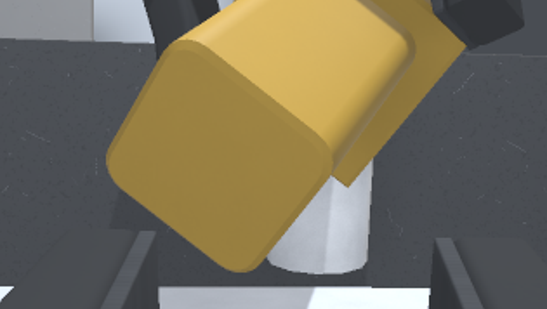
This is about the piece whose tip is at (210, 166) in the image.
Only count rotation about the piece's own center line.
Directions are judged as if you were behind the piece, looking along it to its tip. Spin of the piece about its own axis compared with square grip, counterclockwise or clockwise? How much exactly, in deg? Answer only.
Clockwise, 26°
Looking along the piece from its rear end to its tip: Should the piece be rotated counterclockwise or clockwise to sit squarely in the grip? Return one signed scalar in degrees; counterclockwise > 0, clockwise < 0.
26
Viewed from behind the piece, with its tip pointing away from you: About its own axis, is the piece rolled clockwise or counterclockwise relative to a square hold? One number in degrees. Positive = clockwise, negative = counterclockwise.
26
